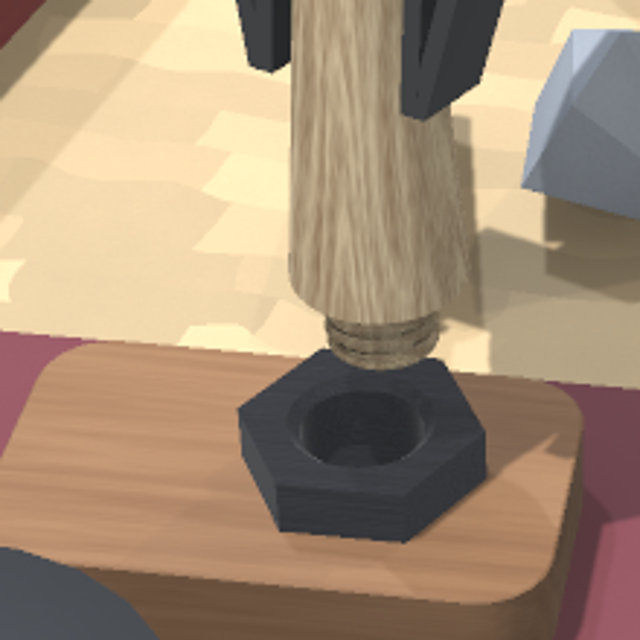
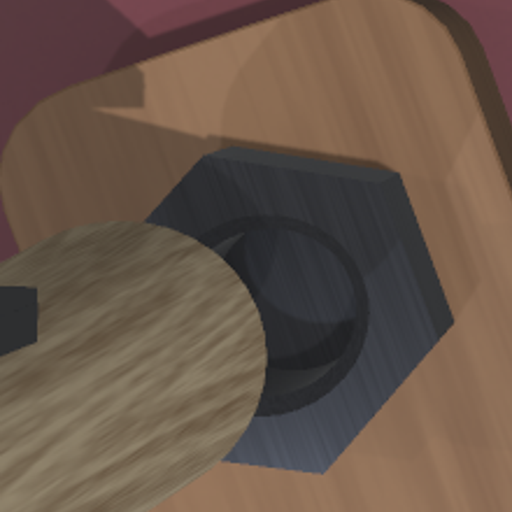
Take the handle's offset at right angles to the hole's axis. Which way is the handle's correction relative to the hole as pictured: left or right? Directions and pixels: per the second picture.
Right

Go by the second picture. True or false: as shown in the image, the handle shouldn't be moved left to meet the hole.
True

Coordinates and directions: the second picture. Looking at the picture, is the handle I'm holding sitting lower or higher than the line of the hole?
higher

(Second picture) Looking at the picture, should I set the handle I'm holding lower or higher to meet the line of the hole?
lower

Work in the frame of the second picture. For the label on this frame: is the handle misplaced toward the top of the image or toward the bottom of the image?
Top
